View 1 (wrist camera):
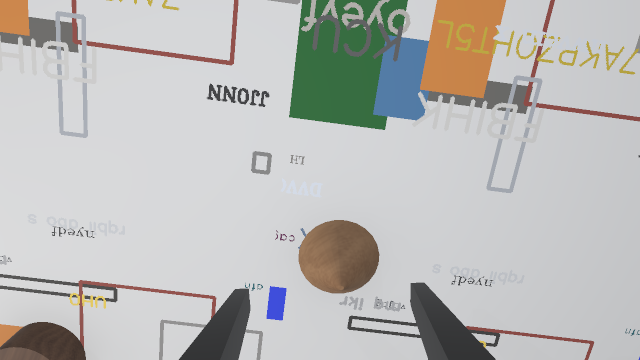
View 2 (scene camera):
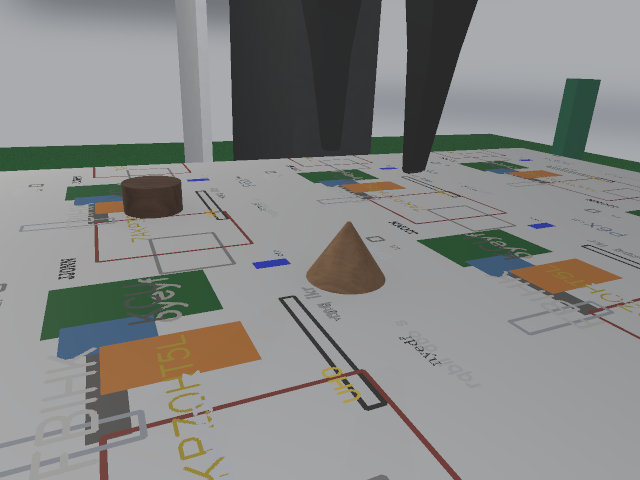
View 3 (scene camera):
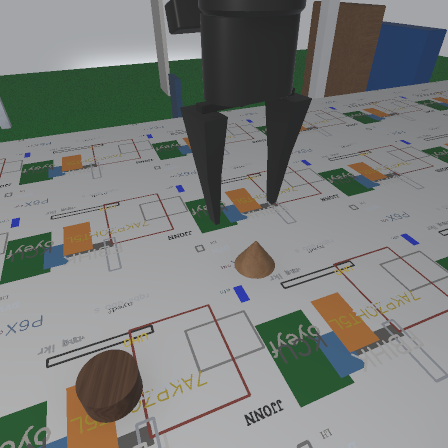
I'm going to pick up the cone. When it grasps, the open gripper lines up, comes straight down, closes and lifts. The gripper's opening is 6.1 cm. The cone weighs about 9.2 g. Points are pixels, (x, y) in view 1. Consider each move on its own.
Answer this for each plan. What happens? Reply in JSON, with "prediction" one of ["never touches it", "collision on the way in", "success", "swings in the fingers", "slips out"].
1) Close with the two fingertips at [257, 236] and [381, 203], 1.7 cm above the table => {"prediction": "never touches it"}
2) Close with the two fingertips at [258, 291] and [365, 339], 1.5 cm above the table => {"prediction": "never touches it"}
